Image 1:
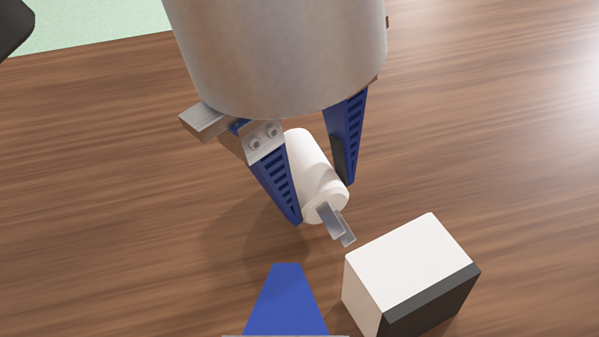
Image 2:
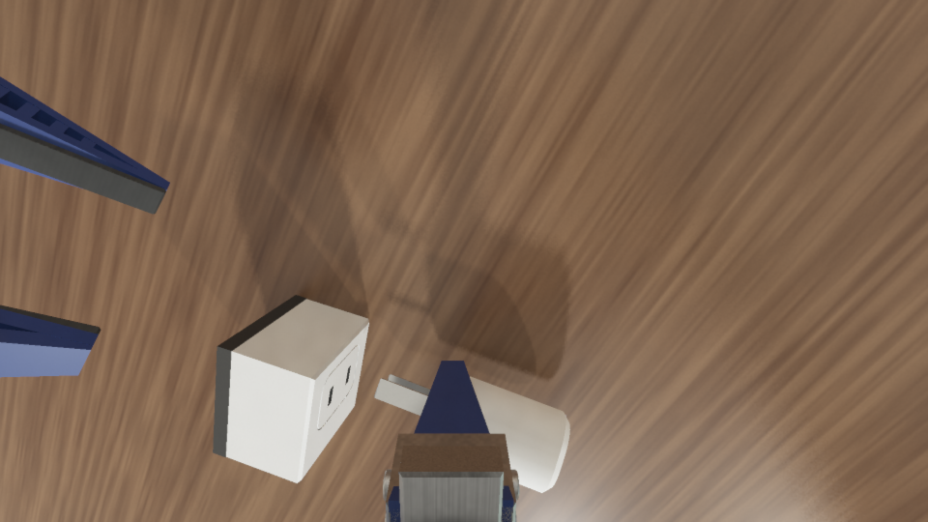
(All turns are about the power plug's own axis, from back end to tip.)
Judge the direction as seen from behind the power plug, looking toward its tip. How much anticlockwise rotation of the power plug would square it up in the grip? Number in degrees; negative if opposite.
27

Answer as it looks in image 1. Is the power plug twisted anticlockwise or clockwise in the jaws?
Anticlockwise

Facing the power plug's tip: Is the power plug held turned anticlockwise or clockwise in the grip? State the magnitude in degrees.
27 degrees anticlockwise

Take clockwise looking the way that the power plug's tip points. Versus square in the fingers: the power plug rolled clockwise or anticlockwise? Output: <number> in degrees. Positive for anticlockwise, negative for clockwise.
-27
